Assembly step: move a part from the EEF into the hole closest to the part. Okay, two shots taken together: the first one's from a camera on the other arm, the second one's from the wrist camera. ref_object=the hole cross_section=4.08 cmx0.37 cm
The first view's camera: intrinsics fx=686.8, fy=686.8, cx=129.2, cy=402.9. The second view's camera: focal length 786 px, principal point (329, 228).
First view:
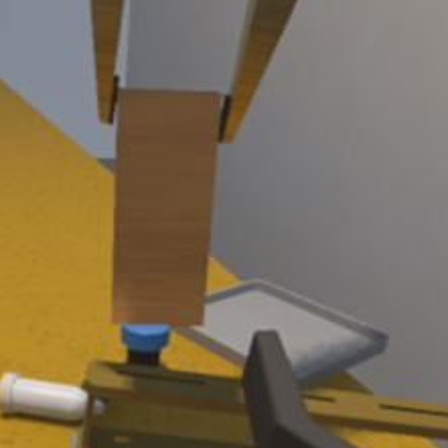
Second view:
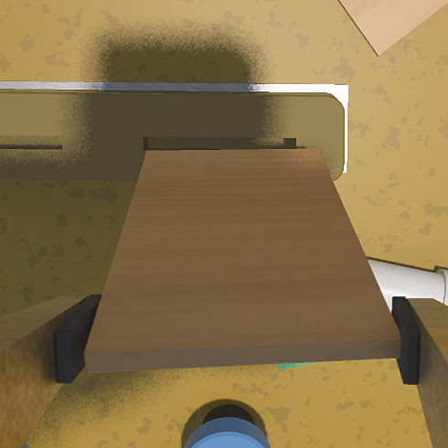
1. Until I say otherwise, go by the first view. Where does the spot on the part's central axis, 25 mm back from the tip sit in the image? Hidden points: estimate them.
(160, 266)
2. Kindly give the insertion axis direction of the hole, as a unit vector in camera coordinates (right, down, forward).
[-0.16, 0.84, 0.52]
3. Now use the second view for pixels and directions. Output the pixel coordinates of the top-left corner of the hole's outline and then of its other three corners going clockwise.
(142, 136), (296, 138), (296, 151), (143, 150)
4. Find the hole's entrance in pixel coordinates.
(219, 144)
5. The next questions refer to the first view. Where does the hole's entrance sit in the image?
(160, 378)
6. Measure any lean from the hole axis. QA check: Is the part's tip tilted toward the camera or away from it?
The tip is tilted 9° toward the camera.
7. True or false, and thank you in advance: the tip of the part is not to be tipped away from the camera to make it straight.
False
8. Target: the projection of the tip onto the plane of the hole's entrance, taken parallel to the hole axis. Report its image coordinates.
(146, 376)
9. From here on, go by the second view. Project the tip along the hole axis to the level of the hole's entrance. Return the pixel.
(243, 145)
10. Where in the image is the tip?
(234, 154)
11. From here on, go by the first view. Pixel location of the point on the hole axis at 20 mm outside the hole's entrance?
(169, 339)
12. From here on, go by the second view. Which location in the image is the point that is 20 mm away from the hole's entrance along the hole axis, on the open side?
(209, 151)
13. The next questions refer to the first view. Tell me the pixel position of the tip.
(157, 324)
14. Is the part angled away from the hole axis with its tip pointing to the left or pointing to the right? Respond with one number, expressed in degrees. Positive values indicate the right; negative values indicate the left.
8
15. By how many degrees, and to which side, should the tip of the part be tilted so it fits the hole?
8° to the left
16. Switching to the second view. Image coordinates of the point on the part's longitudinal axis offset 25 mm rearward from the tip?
(236, 188)
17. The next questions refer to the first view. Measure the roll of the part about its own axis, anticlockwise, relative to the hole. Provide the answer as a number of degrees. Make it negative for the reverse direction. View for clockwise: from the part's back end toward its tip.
0
